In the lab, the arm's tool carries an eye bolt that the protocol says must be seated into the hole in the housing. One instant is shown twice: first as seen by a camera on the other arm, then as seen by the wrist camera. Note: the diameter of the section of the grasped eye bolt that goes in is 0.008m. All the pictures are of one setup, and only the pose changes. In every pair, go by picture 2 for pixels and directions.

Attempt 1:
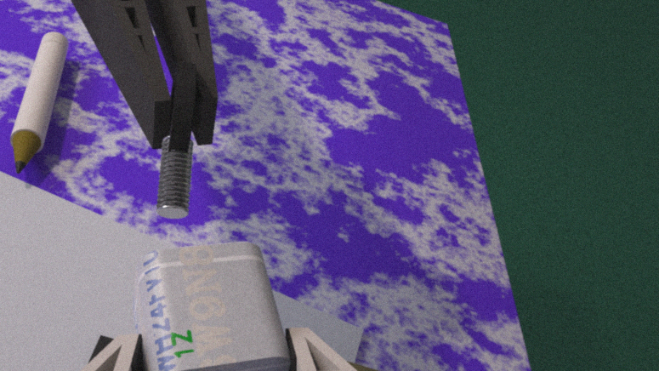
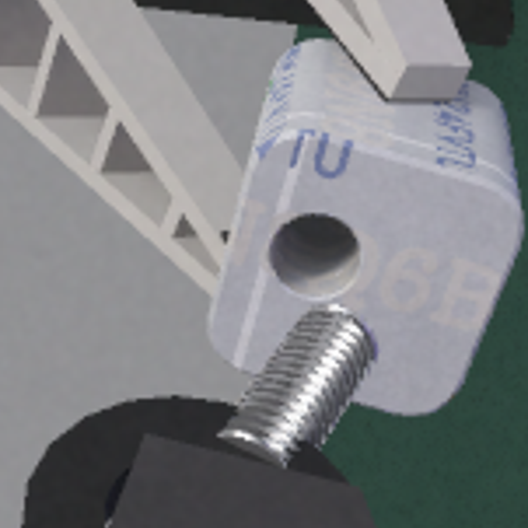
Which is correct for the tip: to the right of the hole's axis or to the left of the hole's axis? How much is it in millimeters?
right, 3 mm
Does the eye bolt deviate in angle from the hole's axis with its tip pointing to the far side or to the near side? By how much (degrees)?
near side, 8 deg
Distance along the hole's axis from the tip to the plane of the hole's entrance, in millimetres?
17 mm

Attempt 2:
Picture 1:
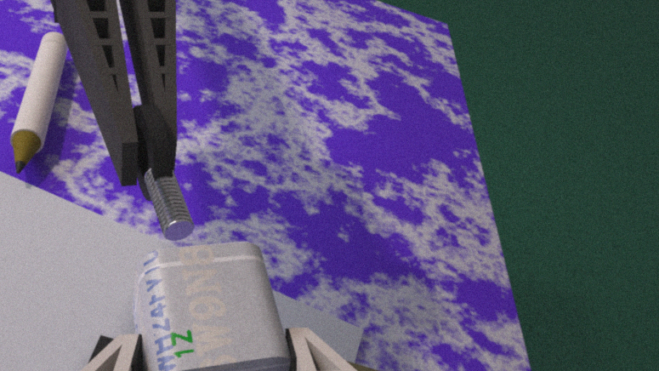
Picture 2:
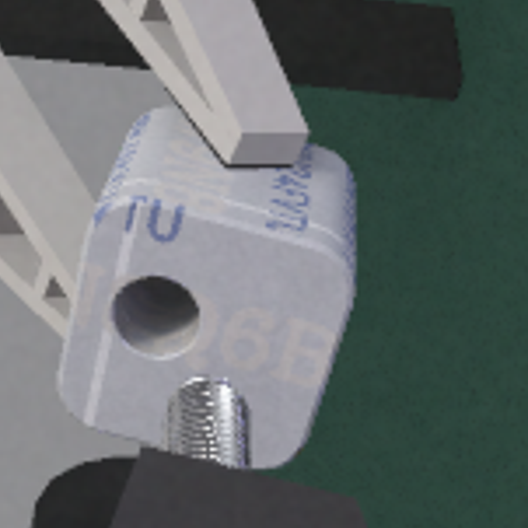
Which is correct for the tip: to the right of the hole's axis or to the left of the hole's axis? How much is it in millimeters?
right, 7 mm
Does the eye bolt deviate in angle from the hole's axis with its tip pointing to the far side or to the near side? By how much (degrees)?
far side, 7 deg
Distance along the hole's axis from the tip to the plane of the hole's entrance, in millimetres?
15 mm

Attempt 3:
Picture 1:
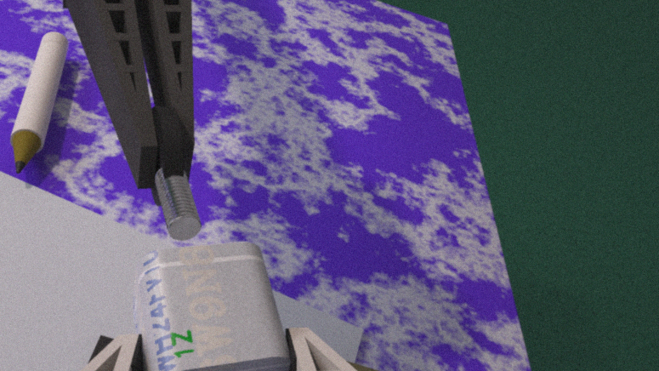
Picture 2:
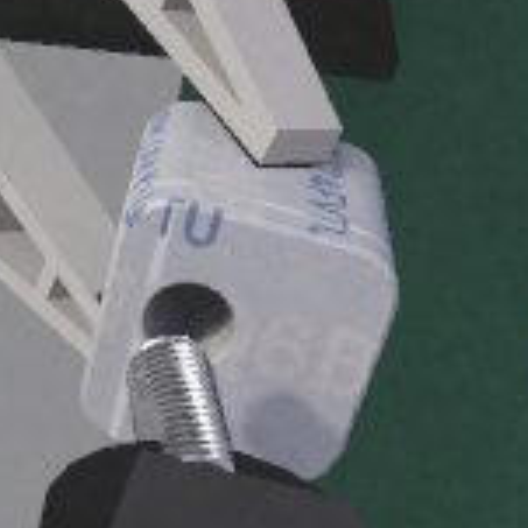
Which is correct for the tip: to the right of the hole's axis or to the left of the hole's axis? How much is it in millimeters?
left, 1 mm
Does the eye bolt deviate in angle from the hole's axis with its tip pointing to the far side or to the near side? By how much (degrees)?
near side, 1 deg
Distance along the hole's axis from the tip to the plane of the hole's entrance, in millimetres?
10 mm
